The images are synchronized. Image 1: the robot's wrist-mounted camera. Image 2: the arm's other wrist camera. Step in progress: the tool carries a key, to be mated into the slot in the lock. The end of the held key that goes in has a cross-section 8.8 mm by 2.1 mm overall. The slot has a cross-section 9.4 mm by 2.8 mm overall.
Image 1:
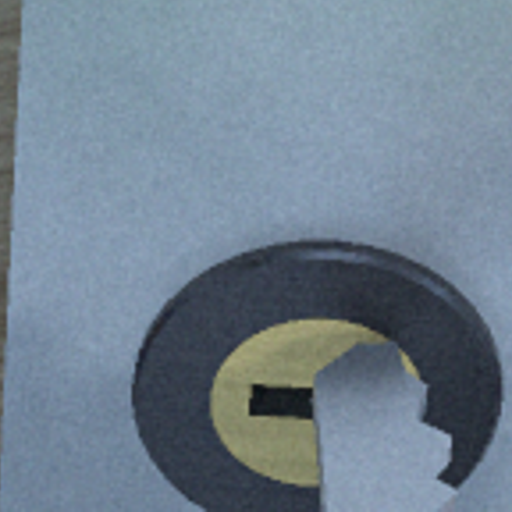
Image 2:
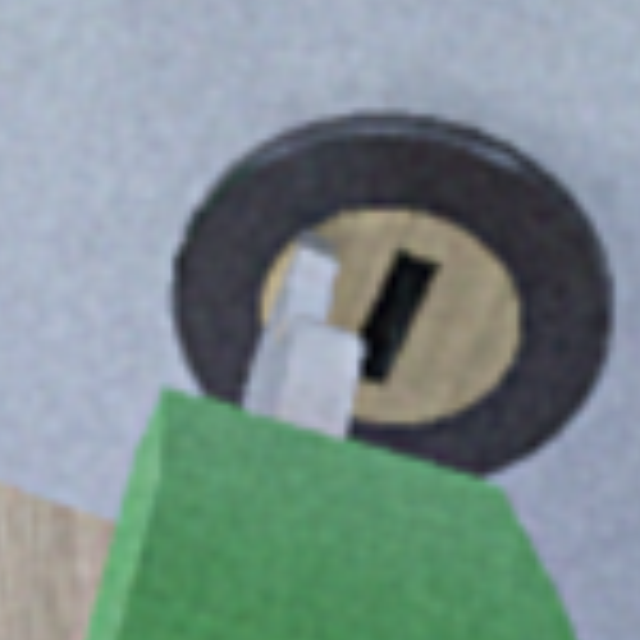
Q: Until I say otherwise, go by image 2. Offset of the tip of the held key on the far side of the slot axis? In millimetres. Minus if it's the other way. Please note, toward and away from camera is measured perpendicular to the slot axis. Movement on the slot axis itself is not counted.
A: -5

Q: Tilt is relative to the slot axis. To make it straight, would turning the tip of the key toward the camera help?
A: Yes

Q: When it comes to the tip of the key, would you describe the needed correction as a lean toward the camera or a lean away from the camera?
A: Toward
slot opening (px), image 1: (318, 403)
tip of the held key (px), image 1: (375, 355)
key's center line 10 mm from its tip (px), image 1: (388, 457)
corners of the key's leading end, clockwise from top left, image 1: (357, 343), (395, 341), (392, 368), (354, 369)
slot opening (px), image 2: (390, 317)
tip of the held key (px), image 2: (312, 255)
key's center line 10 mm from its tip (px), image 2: (285, 360)
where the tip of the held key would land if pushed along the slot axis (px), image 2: (315, 237)
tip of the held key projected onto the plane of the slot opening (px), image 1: (376, 339)
